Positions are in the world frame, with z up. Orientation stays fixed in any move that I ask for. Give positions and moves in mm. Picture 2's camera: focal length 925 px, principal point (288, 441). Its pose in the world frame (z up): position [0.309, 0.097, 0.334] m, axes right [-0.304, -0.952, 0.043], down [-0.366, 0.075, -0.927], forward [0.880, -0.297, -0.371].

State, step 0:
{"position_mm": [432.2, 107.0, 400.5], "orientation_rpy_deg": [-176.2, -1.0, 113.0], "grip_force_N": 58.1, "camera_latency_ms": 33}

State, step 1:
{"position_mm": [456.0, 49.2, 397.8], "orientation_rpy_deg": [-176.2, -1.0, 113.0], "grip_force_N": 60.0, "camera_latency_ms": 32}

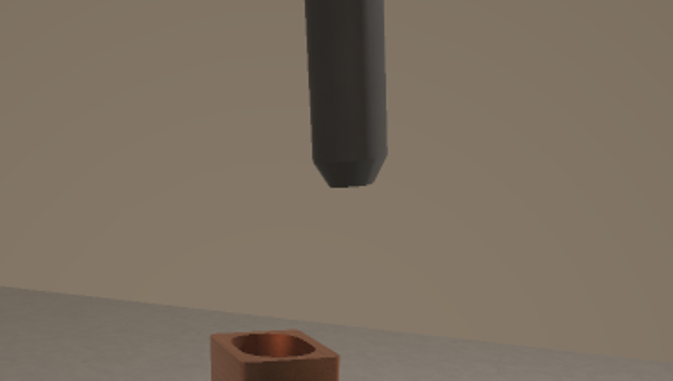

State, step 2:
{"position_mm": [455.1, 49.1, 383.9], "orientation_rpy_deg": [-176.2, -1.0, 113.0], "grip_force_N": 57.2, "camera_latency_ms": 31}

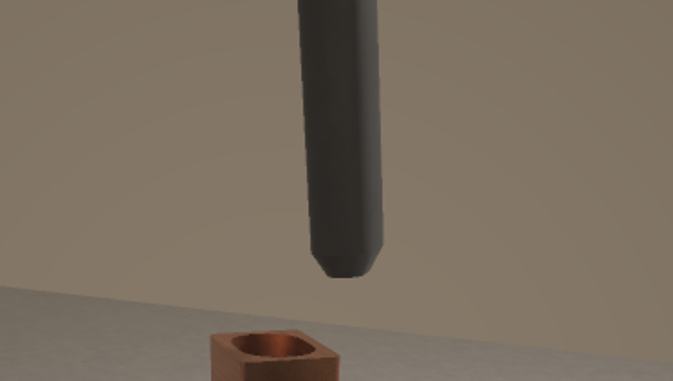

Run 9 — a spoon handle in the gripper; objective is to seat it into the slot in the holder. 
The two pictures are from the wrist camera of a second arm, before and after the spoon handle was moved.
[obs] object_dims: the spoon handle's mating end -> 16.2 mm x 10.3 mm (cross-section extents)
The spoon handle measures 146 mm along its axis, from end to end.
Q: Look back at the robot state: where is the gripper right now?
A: [455.1, 49.1, 383.9]

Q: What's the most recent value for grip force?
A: 57.2 N
